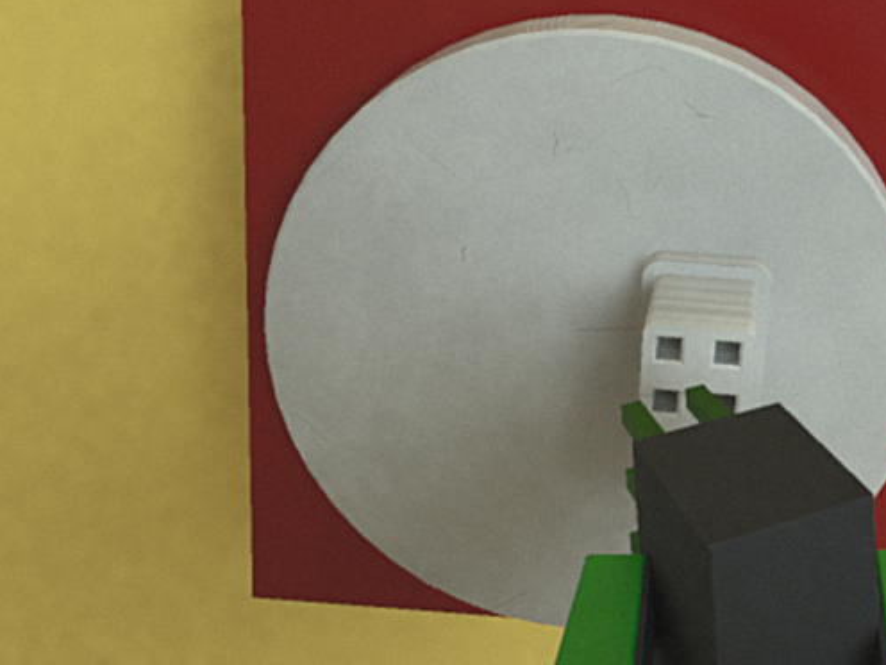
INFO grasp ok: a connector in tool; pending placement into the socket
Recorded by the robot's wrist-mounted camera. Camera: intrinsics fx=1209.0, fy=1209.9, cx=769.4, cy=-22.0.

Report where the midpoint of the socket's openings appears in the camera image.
(691, 431)
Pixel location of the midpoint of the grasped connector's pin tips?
(669, 498)
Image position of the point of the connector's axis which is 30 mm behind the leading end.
(774, 647)
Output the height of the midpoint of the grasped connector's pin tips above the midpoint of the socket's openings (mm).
21.8 mm
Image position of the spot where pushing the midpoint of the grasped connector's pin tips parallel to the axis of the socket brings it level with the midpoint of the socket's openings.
(684, 397)
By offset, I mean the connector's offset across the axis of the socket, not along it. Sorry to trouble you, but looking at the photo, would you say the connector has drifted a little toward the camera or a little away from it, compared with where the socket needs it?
toward
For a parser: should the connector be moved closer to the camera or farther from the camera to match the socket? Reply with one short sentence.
It should be moved farther from the camera.
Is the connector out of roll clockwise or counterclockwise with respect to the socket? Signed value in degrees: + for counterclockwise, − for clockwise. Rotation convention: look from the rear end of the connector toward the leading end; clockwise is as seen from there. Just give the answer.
+6
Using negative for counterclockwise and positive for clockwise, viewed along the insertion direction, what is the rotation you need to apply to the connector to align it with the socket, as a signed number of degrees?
+6°
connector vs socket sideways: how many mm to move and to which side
1.7 mm, right
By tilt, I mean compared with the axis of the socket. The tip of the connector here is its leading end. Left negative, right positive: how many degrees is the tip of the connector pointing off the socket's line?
-24°
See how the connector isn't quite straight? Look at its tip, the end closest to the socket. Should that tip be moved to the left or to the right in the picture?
Right
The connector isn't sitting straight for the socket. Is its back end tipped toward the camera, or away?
Toward
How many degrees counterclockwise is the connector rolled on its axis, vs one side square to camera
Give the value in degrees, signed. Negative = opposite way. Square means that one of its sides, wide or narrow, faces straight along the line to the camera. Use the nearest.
-28
